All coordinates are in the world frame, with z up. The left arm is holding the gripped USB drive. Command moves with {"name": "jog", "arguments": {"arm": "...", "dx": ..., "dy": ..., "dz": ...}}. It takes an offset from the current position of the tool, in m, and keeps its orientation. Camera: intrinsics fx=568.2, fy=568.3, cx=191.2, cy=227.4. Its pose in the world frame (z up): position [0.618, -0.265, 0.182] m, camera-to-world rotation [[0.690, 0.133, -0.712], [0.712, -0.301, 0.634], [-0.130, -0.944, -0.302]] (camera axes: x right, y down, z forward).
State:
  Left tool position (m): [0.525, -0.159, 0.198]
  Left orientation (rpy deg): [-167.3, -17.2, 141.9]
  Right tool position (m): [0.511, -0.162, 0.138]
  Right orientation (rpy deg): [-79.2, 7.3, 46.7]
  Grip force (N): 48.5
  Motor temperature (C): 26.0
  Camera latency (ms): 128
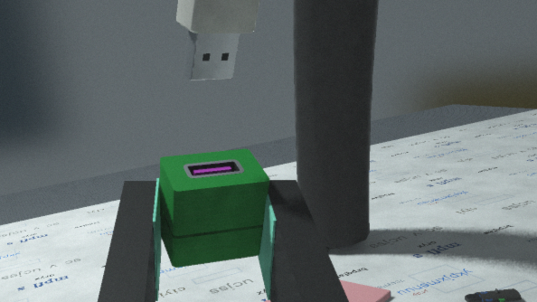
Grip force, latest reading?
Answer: 48.5 N
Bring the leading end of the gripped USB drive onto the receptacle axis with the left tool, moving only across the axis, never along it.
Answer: {"name": "jog", "arguments": {"arm": "left", "dx": 0.011, "dy": -0.009, "dz": -0.005}}
